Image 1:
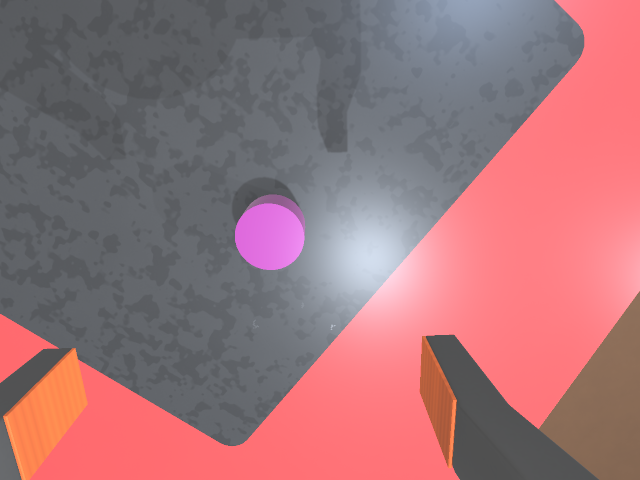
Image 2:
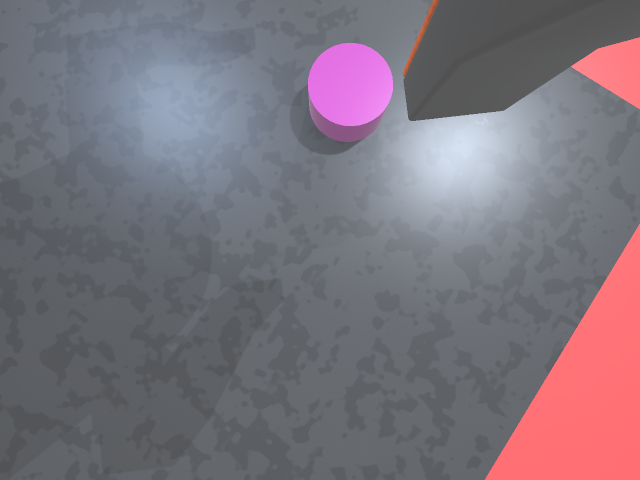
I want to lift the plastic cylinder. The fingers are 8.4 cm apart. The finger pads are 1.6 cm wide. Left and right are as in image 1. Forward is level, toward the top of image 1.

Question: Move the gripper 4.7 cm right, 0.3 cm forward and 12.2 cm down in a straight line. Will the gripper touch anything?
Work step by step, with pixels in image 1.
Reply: Path of the gripper's tip: [251, 370] to [374, 228]
Height above the table: 11.9 cm to -0.4 cm
After 10.4 cm, a finger hits the plastic cylinder at [272, 263].
Answer: Yes
